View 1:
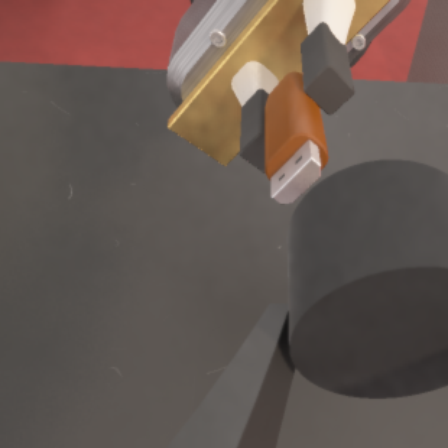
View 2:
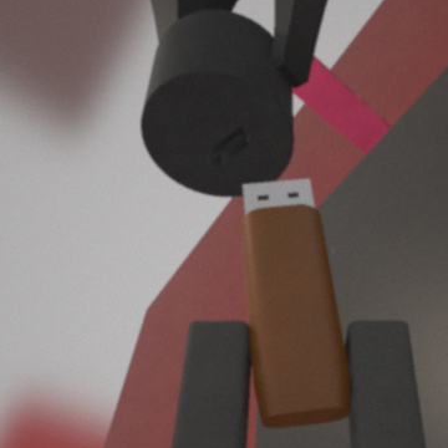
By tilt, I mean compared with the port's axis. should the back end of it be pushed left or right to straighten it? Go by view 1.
right
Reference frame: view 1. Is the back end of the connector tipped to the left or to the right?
left
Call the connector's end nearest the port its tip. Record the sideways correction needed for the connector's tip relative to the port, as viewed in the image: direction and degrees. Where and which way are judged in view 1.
Left, 2.1°
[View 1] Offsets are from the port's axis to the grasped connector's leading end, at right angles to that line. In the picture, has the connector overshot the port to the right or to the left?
It has overshot to the left.
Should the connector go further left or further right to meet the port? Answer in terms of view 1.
right
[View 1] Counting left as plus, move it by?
-17.0 mm
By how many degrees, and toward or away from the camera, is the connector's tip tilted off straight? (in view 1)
6.0 degrees, toward the camera.
